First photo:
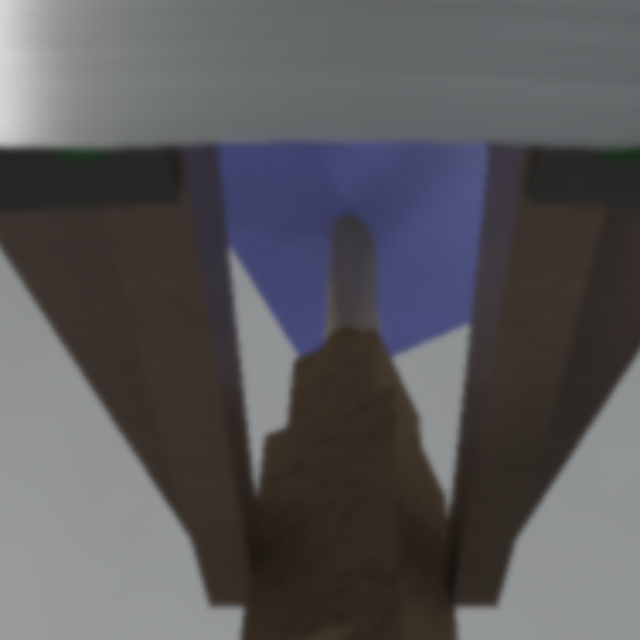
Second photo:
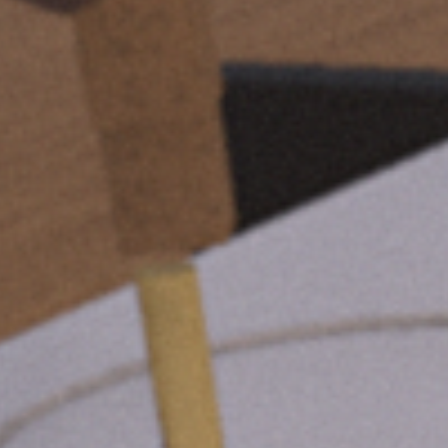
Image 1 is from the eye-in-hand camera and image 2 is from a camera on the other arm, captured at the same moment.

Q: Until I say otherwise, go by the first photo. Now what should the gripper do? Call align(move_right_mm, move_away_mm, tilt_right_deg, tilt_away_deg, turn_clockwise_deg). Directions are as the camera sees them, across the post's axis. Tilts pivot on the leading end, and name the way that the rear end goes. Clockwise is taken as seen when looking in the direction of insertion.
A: align(-0.7, -2.7, 0, 0, -3)
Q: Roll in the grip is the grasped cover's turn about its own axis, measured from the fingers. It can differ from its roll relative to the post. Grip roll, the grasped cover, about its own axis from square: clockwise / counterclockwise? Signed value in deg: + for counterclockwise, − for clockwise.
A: 24
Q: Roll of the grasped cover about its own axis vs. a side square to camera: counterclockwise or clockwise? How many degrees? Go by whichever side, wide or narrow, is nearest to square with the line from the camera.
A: Counterclockwise, 24 degrees
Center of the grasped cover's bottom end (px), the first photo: [357, 389]
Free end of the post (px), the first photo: [352, 356]
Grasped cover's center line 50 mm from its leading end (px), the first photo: [354, 629]
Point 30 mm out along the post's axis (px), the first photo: [351, 475]
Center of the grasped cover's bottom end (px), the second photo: [178, 239]
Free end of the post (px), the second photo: [165, 270]
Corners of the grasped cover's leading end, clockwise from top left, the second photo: [132, 232], [236, 221], [227, 246], [119, 258]
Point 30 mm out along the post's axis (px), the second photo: [132, 65]
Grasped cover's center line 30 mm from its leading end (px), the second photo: [146, 32]
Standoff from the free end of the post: 4 mm
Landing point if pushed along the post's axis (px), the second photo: [183, 269]
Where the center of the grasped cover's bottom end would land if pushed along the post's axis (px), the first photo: [357, 374]
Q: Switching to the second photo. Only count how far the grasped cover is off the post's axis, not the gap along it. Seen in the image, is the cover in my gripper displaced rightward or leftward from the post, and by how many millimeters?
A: Rightward, 3 mm
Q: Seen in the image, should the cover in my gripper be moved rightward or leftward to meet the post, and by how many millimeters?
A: Leftward, 3 mm
